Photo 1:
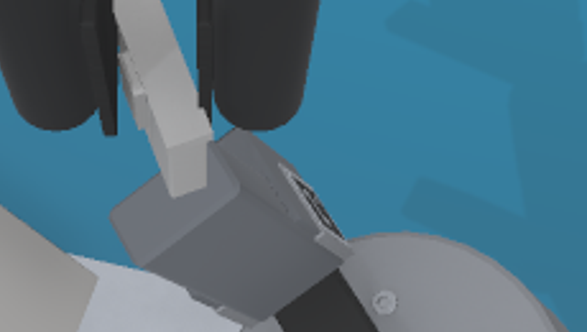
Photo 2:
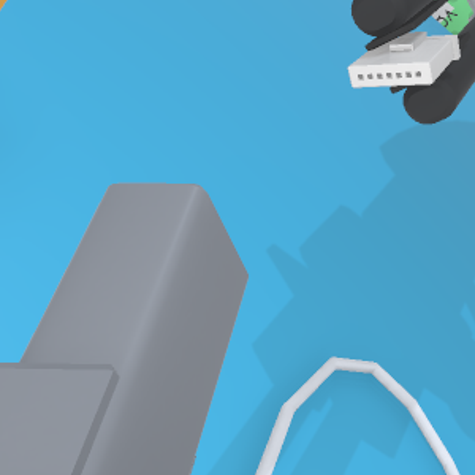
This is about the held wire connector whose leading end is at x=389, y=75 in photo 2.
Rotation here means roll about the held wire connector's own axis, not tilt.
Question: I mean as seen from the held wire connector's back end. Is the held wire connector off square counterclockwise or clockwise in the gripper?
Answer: counterclockwise
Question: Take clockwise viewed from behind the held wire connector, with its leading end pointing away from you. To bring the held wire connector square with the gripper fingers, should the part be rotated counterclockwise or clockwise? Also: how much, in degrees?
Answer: 21 degrees clockwise
